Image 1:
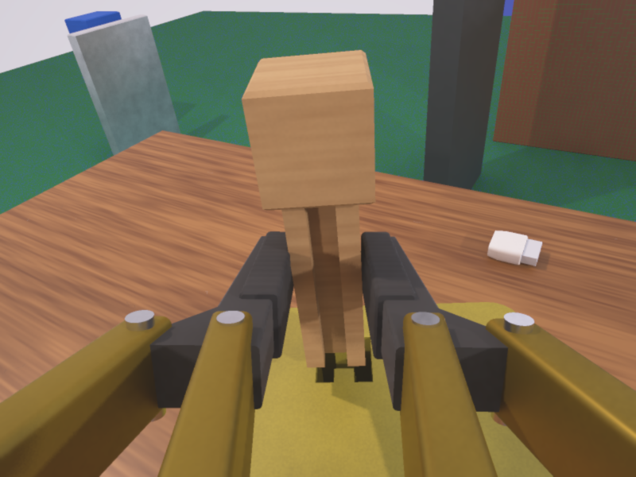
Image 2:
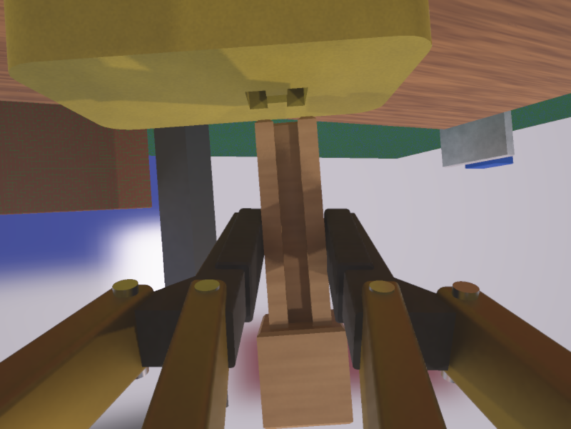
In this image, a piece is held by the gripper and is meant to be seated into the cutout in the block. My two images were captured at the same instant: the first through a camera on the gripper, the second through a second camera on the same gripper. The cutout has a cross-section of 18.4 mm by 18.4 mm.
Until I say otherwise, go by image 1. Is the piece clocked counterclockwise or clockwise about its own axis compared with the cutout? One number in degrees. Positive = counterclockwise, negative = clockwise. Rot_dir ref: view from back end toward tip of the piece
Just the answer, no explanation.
+1
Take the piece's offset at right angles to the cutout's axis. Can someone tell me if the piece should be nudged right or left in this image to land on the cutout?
It should be nudged right.
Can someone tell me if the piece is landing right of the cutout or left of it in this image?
It's landing left of it.
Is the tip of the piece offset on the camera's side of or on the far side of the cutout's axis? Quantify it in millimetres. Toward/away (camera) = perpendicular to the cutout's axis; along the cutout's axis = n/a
camera's side, 1.4 mm
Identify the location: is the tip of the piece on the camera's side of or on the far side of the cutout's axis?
camera's side
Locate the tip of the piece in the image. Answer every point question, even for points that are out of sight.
(336, 346)
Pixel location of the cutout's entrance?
(344, 358)
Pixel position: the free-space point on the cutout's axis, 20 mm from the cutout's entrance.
(340, 316)
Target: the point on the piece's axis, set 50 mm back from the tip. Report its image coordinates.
(323, 215)
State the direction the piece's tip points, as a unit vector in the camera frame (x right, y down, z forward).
[0.09, 0.80, 0.59]
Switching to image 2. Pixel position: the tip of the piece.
(285, 124)
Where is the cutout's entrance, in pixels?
(277, 99)
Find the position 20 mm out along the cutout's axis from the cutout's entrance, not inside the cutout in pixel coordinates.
(281, 163)
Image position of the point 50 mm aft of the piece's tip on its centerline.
(297, 287)
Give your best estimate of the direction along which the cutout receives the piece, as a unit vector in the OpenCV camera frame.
[-0.07, -1.00, 0.02]
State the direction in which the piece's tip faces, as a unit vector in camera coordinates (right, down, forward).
[-0.07, -1.00, 0.02]
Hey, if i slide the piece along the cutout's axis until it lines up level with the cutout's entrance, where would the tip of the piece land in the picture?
(283, 97)
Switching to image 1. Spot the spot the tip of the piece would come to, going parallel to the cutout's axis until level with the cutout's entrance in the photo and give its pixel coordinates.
(337, 362)
